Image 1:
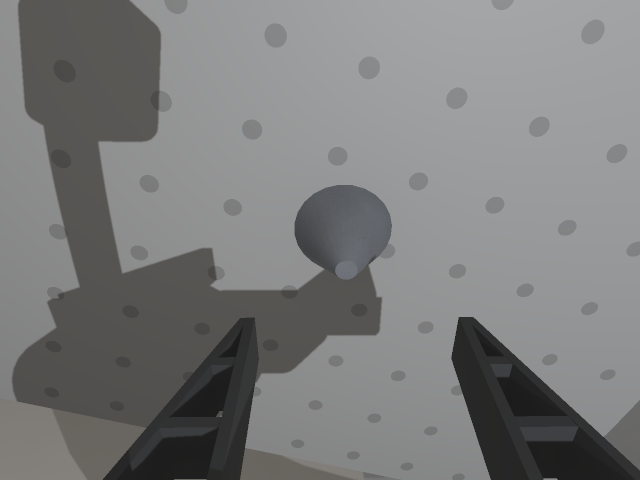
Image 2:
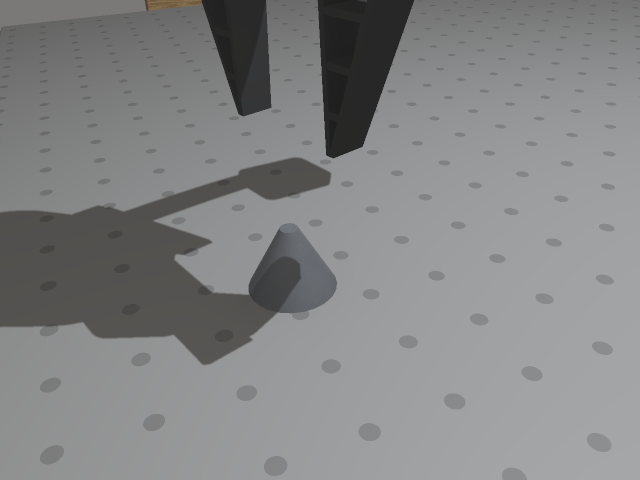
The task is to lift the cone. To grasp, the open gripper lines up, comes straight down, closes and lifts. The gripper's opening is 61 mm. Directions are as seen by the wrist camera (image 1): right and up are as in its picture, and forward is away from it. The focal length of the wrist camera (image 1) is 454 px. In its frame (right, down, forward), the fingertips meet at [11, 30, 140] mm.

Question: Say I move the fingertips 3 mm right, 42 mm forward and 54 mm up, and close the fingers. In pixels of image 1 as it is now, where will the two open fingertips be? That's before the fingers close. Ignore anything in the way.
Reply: [279, 180] and [431, 180]

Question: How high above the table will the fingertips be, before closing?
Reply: 21 mm

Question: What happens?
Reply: The fingers miss it, and close on air.
